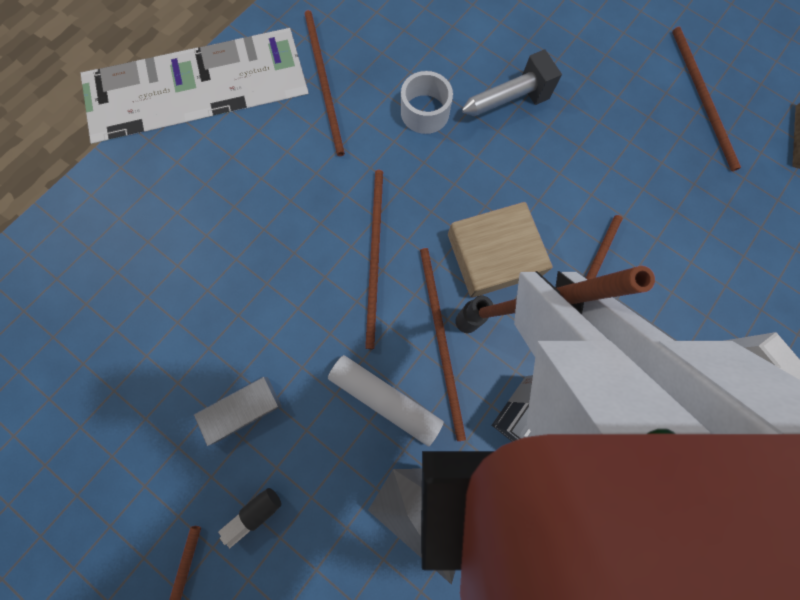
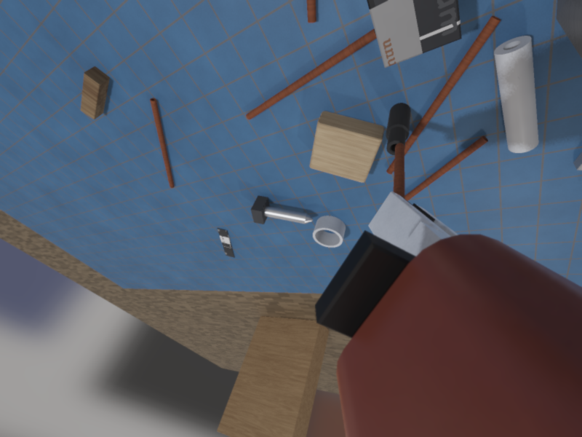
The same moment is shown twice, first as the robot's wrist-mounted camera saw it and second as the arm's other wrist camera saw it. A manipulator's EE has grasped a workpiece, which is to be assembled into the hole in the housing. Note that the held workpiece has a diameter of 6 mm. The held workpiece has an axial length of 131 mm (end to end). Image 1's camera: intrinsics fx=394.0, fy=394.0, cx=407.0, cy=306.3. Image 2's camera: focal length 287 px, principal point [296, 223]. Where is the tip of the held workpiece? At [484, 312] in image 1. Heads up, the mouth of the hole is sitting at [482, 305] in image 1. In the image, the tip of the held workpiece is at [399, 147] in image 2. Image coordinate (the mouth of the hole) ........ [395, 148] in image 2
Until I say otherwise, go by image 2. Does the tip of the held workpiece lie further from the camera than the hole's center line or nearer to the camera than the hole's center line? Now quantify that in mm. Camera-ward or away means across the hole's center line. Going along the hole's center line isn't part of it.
nearer, 3.9 mm
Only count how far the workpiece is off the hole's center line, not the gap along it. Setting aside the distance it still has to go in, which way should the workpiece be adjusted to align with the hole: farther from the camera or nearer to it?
Farther
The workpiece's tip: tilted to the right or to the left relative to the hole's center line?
left
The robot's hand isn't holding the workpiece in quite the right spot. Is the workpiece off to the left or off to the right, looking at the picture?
It's off to the right.
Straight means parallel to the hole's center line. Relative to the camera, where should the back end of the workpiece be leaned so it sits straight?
Away from the camera
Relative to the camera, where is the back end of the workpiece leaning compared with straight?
Toward the camera
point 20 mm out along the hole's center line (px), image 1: [490, 297]
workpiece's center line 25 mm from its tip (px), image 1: [498, 309]
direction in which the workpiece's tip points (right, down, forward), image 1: [-0.08, 0.07, 0.99]
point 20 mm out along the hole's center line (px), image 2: [393, 166]
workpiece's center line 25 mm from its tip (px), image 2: [399, 165]
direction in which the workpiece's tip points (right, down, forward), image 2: [0.27, -0.64, 0.72]
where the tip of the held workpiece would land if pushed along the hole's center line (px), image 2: [400, 143]
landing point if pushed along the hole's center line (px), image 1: [482, 314]
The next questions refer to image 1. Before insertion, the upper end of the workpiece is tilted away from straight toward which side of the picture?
Right
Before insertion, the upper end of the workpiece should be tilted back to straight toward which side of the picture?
Left
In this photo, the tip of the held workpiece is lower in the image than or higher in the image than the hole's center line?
lower
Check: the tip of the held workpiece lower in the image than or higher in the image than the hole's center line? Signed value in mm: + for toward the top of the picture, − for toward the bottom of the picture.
-4.8
